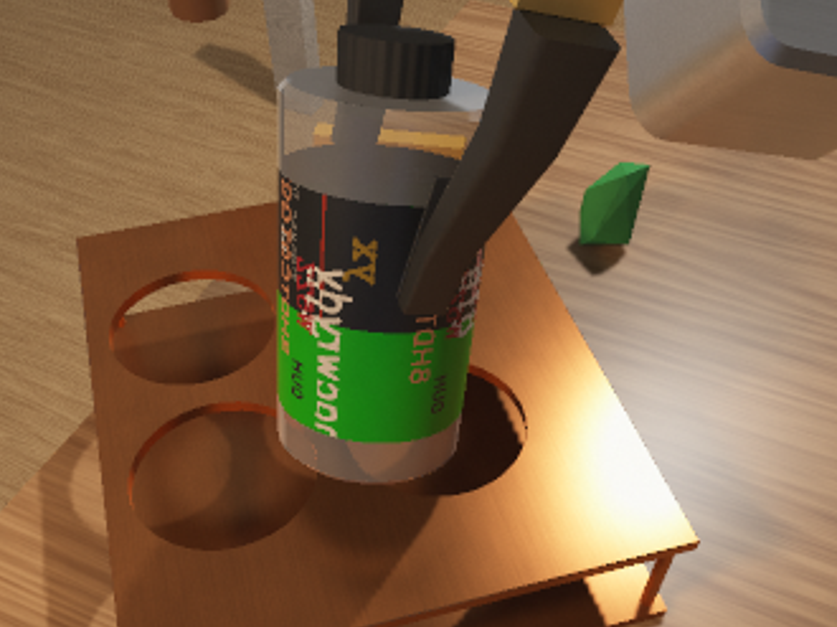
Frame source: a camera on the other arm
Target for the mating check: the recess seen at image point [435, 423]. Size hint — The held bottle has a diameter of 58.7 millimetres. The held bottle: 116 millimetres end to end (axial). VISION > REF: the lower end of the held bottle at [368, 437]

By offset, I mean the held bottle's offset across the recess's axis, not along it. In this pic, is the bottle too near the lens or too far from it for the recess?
Too near
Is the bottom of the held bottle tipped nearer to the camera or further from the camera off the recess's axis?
nearer
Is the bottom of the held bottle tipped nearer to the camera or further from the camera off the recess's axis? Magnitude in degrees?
19 degrees nearer
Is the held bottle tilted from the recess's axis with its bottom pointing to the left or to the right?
left
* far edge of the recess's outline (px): [431, 358]
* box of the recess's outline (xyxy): [345, 359, 526, 496]
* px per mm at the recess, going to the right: 2.9
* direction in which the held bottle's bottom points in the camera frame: [-0.09, 0.79, 0.61]
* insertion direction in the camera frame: [0.02, 0.56, 0.83]
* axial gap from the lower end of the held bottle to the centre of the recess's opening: 11.4 mm
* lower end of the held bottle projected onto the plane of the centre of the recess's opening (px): [369, 459]
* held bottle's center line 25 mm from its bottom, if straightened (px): [363, 383]
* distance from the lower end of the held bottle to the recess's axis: 27.6 mm
